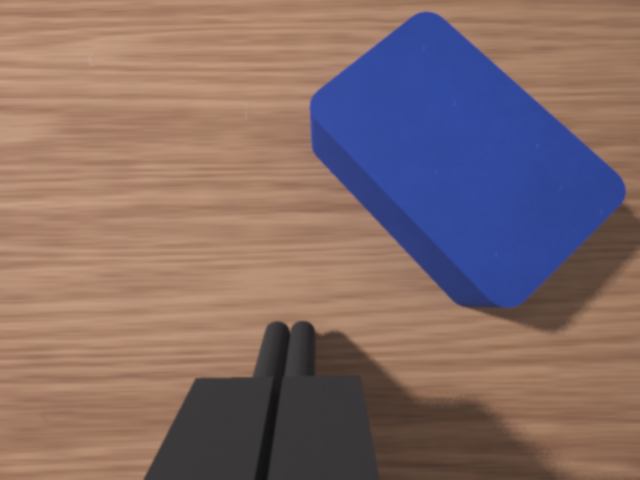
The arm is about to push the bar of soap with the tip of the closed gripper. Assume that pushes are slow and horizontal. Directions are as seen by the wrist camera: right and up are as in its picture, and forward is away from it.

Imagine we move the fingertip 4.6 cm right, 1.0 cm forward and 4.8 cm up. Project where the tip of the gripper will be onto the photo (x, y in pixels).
(416, 202)

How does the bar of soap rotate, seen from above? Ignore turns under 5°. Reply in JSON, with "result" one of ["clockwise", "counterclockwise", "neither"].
{"result": "neither"}

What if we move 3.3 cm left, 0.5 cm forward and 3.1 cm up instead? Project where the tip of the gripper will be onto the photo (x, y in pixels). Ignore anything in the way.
(199, 248)
